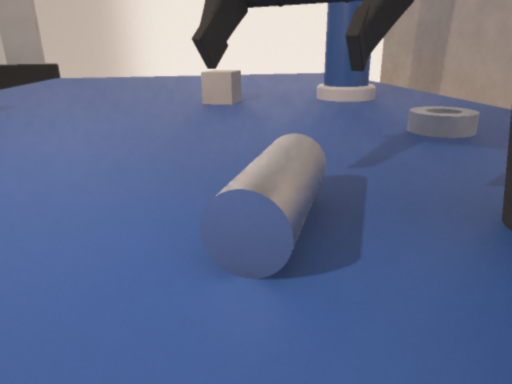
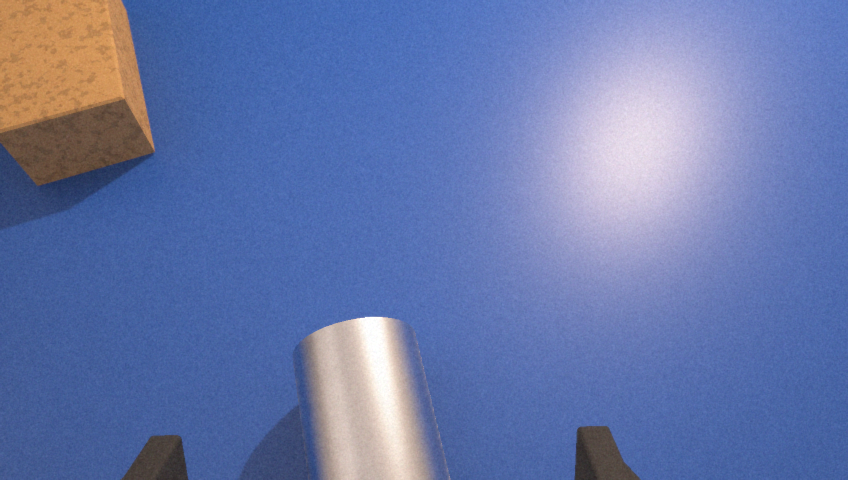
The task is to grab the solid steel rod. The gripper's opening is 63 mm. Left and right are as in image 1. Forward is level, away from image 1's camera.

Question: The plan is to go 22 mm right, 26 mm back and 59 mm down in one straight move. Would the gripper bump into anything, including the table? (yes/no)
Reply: yes
